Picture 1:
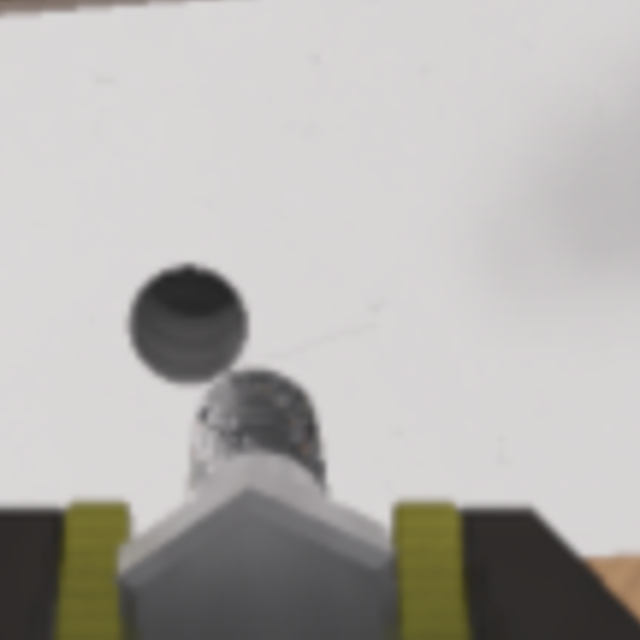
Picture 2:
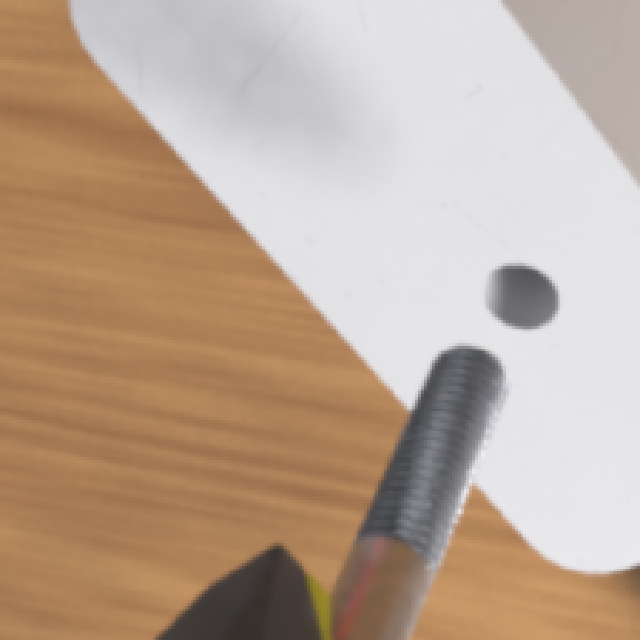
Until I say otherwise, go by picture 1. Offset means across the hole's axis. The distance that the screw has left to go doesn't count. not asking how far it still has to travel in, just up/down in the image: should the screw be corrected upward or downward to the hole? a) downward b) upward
b

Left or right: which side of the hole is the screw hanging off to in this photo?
right
